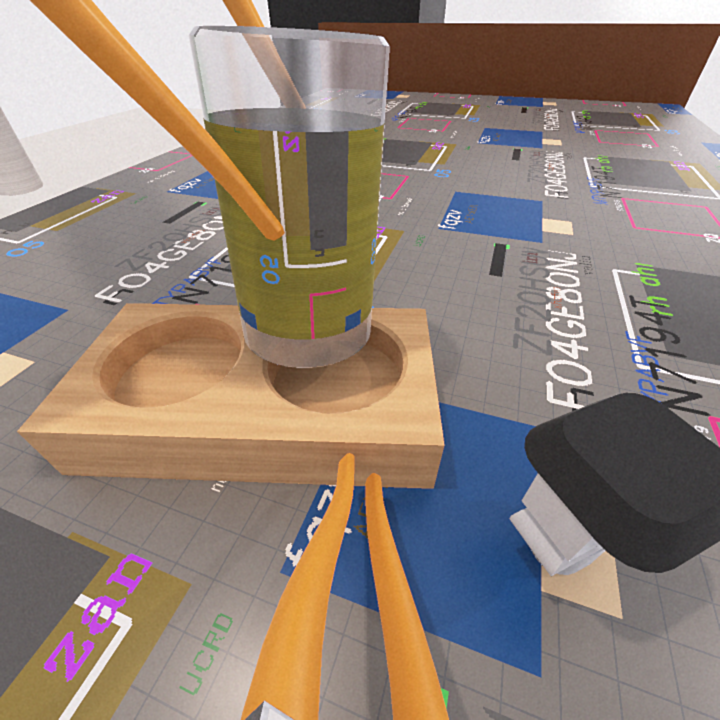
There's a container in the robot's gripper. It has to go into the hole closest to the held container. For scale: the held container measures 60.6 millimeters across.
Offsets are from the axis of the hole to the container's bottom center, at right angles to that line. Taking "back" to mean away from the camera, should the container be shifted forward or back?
forward
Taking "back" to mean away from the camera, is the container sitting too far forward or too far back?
too far back
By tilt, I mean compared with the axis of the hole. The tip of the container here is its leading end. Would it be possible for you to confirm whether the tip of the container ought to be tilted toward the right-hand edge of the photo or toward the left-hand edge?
It ought to be tilted toward the right-hand edge.
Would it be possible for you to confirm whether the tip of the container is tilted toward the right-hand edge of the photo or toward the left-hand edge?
It is tilted toward the left-hand edge.
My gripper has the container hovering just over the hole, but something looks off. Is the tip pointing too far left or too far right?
Too far left.
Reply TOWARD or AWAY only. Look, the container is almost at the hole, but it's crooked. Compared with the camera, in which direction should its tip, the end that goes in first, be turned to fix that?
AWAY
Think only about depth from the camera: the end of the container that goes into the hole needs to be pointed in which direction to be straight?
Away from the camera
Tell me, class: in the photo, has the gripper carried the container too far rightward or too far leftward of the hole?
It has carried it too far leftward.
